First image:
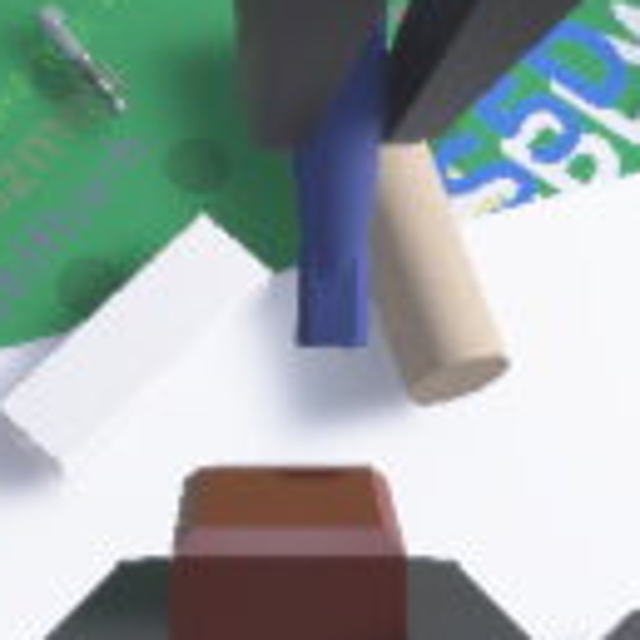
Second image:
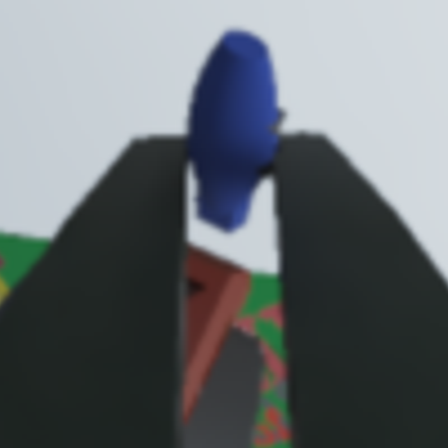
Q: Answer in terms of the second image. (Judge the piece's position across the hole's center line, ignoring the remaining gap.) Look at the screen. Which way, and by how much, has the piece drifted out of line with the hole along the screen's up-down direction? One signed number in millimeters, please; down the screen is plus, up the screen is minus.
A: -5.2 mm
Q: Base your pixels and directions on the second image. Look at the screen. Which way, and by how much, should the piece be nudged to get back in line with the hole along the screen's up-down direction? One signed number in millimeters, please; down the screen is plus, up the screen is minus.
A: +5.2 mm
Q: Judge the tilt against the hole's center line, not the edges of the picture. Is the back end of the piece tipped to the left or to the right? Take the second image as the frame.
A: right
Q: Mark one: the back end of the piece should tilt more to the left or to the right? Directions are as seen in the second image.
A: left
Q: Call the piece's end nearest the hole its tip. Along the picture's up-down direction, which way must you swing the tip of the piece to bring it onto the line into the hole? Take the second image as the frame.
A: Upward
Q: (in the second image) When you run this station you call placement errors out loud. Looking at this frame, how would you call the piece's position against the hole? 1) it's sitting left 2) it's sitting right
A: 2
